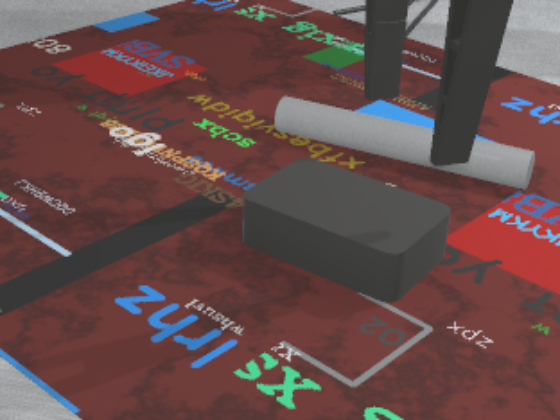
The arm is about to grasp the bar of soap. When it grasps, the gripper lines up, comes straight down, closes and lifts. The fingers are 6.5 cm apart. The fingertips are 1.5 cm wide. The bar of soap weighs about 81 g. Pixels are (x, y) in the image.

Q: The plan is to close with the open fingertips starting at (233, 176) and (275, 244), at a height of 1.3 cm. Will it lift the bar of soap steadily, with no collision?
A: No
